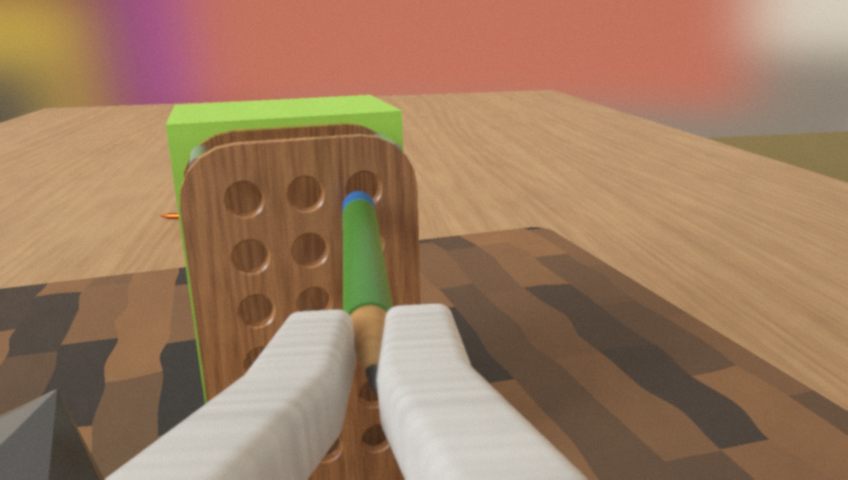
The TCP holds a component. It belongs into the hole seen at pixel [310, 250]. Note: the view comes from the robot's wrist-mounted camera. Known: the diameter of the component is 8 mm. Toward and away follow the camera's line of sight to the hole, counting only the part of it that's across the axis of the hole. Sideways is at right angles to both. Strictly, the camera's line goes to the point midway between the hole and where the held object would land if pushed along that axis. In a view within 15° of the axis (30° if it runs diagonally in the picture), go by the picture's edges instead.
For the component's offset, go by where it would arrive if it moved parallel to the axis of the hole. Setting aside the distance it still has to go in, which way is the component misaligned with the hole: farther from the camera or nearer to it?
Nearer

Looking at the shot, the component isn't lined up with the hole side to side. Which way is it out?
Right

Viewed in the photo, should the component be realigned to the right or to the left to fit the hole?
Left

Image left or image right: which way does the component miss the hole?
Image right

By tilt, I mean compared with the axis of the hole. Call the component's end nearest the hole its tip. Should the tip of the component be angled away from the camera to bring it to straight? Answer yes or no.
no

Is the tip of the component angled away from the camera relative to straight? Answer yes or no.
yes

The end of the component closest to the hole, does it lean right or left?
It leans right.

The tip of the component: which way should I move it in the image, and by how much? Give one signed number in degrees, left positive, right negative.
8°

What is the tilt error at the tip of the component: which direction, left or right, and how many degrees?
Right, 8°
